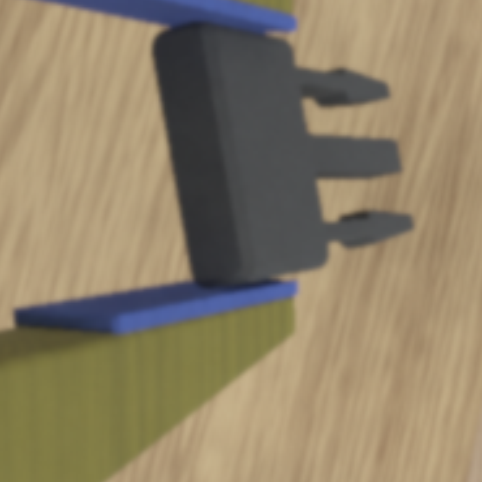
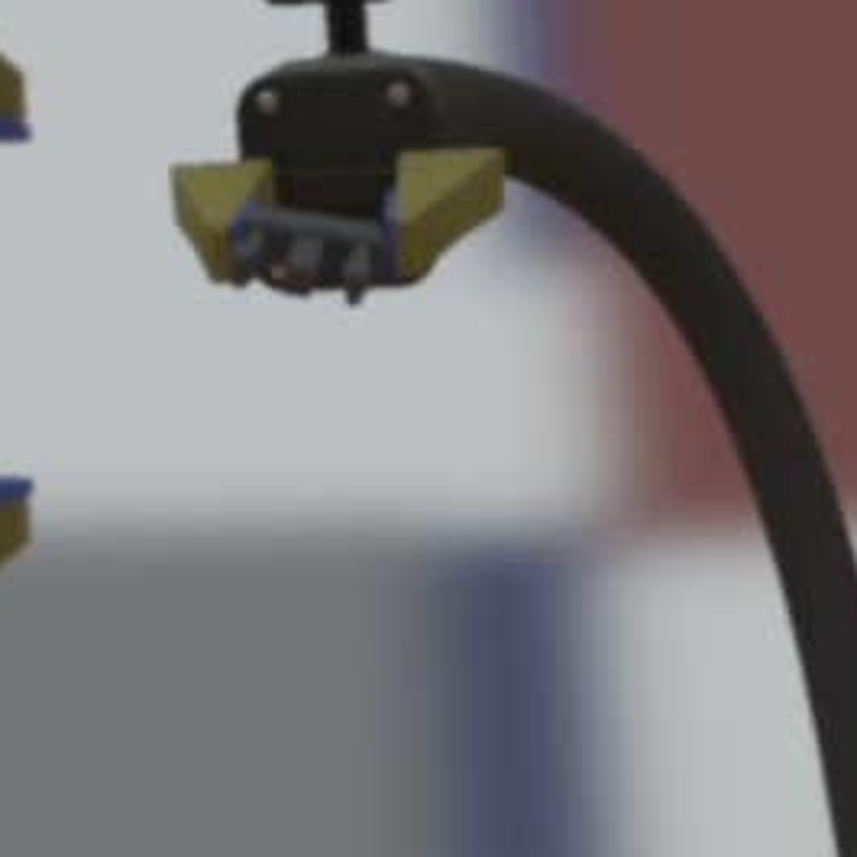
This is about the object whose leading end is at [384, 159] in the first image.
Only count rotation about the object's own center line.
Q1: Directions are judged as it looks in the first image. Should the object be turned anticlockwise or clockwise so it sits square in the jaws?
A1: clockwise
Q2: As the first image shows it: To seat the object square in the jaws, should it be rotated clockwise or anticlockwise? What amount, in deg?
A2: clockwise, 11°
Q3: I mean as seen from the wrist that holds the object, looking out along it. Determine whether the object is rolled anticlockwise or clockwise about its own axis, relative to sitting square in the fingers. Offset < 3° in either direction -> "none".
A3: anticlockwise
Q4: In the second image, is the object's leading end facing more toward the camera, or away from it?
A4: toward
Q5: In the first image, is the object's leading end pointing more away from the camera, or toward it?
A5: away
